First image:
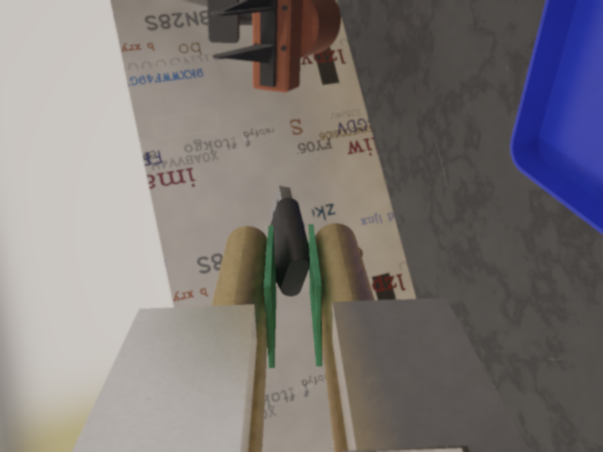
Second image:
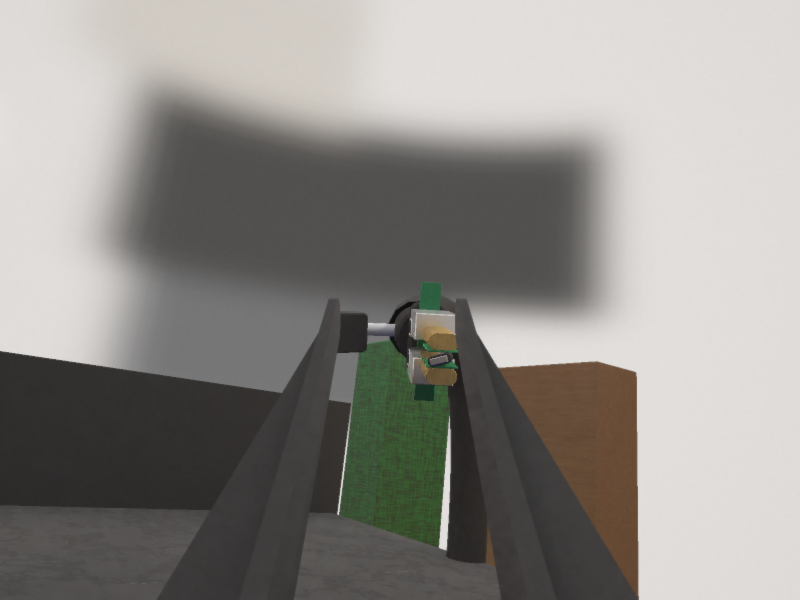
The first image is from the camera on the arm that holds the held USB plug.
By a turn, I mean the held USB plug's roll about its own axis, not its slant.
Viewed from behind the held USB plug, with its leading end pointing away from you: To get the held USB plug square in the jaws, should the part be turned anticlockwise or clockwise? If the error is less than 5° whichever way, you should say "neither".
anticlockwise
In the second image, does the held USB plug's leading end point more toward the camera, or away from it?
toward
